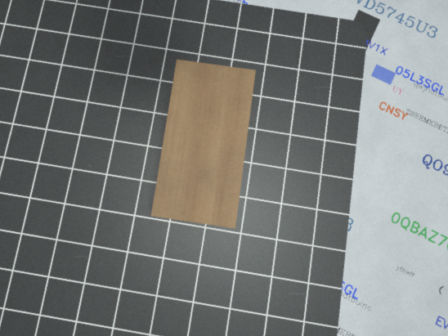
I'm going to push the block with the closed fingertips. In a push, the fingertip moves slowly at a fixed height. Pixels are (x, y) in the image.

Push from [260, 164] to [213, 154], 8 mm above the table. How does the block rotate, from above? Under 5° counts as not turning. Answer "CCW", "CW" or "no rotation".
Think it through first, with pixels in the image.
In the image, it goes mostly left.
The center of mass is at [204, 148]. Projected to the push's height, it's at [204, 153].
The push's line passes through the center of mass.
Pushing left, through the center of mass, slides it with almost no turn.
Answer: no rotation
